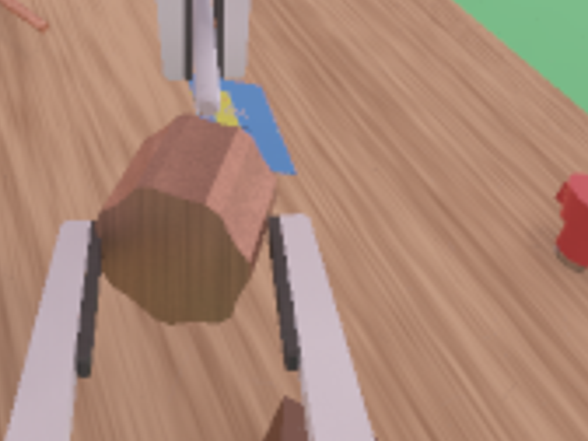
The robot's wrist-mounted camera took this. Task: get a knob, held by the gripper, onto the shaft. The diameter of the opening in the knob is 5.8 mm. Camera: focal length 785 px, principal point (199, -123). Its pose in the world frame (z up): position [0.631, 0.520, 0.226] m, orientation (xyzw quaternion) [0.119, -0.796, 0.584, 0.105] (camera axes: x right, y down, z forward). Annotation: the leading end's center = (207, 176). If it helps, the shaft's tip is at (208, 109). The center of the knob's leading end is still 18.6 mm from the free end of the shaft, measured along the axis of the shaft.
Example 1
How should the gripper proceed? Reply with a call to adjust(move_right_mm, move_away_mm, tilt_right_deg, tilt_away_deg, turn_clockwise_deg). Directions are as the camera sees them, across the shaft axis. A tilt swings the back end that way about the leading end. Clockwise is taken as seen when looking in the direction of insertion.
adjust(0.9, -1.1, 19, 5, 0)

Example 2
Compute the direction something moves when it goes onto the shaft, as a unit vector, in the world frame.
[0.11, -0.99, 0.04]

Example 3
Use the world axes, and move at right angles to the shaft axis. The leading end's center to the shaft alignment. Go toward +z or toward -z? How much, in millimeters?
+z, 1.3 mm

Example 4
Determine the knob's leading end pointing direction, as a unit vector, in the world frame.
[-0.22, -0.97, 0.07]

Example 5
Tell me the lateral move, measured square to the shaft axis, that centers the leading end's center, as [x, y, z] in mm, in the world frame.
[-0.4, 0.0, 1.3]

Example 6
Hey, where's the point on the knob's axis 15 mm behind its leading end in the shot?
(182, 231)

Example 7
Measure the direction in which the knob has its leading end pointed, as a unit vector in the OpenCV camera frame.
[0.30, -0.28, 0.91]

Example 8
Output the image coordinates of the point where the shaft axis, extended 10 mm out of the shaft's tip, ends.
(210, 141)

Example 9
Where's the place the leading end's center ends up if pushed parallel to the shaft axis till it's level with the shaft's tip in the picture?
(204, 113)

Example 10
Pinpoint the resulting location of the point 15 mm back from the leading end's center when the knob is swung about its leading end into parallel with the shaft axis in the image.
(210, 239)

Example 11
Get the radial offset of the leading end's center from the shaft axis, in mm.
1.4 mm
